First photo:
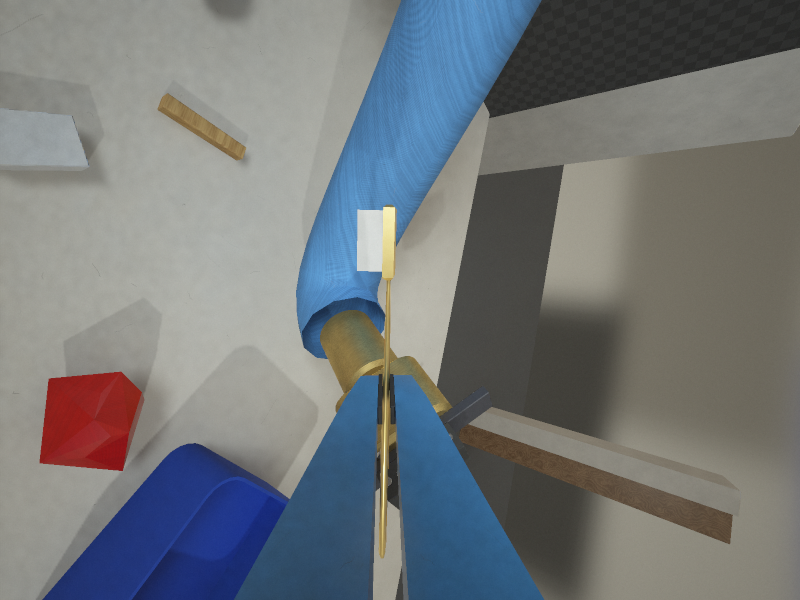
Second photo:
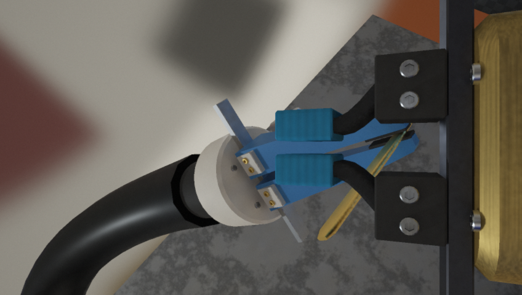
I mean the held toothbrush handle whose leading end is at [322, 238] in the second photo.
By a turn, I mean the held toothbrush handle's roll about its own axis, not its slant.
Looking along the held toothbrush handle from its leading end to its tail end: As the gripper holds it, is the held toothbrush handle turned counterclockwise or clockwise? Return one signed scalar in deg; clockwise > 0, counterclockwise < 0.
-5
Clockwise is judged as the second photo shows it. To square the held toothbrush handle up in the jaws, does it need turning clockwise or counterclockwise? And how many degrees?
Clockwise, 5°
